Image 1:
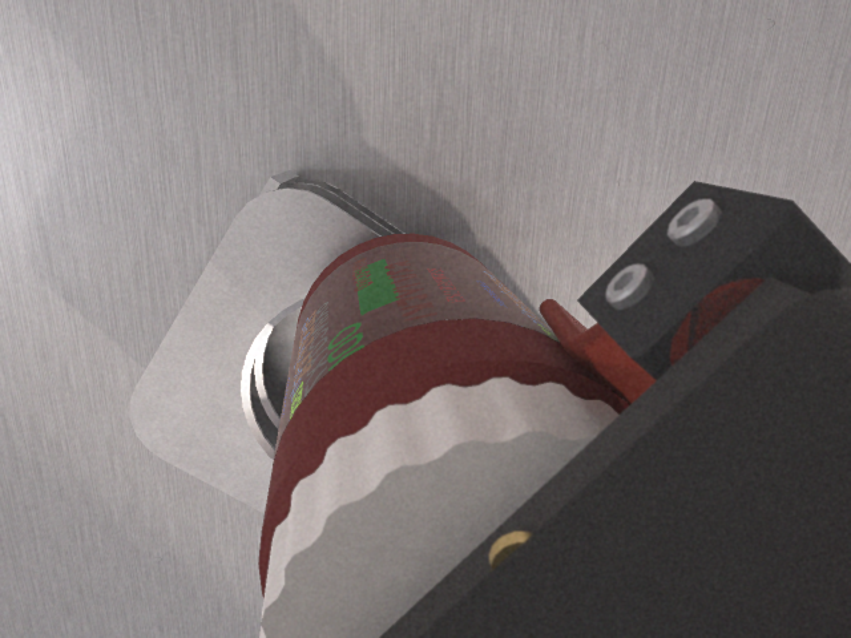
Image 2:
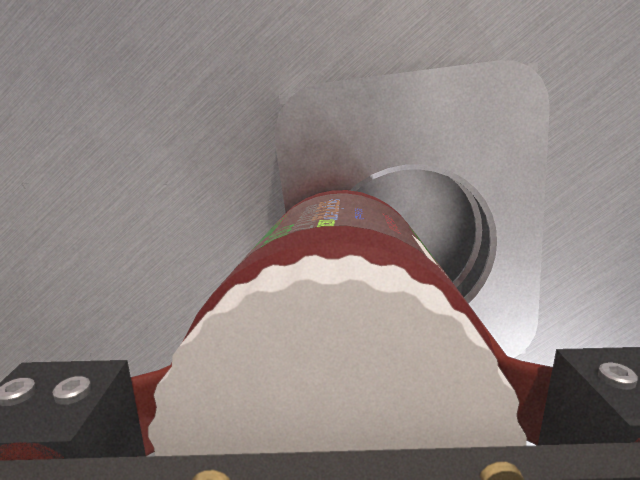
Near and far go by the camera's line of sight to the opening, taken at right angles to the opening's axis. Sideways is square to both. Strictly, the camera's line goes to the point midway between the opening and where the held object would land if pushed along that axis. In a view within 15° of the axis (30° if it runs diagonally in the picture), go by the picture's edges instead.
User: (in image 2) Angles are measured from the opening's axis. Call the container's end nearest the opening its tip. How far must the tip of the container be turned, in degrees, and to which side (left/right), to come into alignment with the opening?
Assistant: 2 degrees, left
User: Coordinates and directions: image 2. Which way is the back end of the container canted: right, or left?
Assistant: It's canted left.
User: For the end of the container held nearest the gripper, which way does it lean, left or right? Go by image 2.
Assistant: left
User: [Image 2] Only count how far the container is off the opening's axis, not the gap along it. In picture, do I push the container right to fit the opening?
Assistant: Yes
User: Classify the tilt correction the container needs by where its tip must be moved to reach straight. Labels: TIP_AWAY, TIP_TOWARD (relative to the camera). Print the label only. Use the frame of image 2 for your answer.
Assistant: TIP_TOWARD
